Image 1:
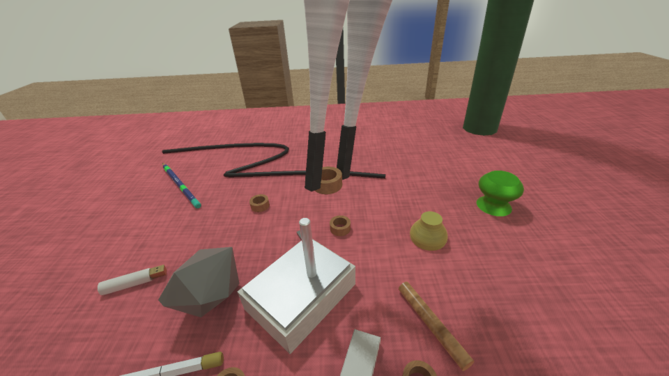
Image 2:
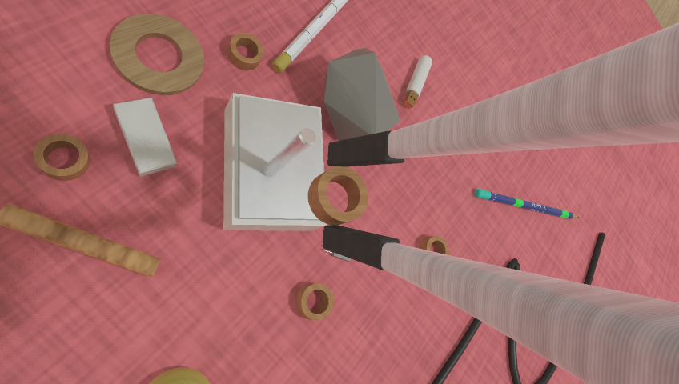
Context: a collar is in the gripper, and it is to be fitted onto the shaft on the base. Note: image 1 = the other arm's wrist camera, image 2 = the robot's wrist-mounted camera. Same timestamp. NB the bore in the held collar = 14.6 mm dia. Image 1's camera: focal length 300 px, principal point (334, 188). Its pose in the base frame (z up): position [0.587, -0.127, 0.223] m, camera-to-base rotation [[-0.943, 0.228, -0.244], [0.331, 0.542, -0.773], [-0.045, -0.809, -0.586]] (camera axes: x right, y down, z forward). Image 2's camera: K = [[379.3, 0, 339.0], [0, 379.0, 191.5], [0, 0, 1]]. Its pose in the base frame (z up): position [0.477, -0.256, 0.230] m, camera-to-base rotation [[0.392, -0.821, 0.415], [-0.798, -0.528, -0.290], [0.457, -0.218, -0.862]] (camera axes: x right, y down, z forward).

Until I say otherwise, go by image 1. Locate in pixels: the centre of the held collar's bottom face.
(327, 185)

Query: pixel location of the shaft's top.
(304, 220)

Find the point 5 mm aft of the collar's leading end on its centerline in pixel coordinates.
(327, 180)

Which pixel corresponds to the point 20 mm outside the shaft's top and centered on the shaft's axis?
(301, 197)

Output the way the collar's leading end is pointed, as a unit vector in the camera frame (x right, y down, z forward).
[0.06, 0.81, 0.59]

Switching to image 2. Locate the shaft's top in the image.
(308, 136)

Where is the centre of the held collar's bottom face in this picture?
(332, 198)

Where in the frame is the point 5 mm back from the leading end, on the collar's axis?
(338, 196)

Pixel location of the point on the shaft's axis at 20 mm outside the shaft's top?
(327, 118)

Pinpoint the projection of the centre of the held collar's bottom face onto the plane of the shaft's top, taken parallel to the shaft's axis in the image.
(321, 203)

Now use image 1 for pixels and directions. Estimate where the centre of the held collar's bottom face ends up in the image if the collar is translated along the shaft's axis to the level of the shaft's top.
(328, 196)

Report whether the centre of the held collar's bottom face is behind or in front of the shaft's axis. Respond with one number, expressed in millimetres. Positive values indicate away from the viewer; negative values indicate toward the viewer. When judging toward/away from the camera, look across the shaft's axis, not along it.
24

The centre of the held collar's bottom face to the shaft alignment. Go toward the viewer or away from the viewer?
toward
